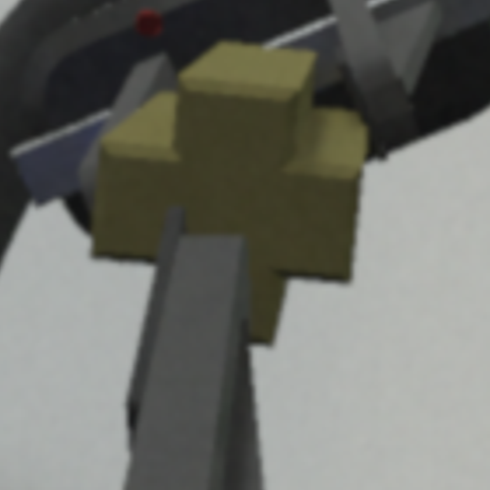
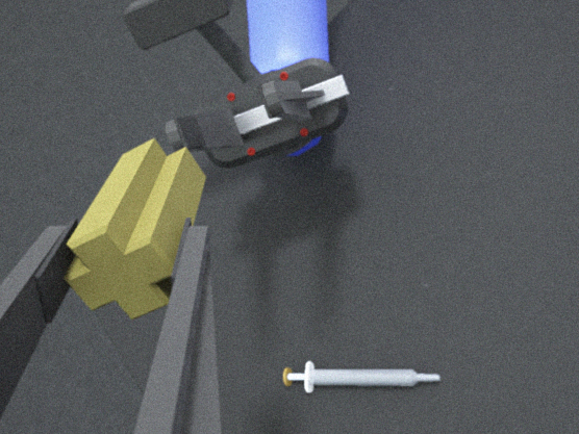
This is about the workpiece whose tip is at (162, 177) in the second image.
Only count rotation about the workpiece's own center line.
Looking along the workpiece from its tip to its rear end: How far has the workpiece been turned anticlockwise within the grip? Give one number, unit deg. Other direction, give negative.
-29
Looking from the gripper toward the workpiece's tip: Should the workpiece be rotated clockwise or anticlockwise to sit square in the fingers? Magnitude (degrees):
Clockwise, 29°
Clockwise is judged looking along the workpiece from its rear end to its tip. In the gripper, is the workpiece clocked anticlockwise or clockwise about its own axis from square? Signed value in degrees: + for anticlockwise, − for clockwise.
29
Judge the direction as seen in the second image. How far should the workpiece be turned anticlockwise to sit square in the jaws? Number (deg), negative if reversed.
-29
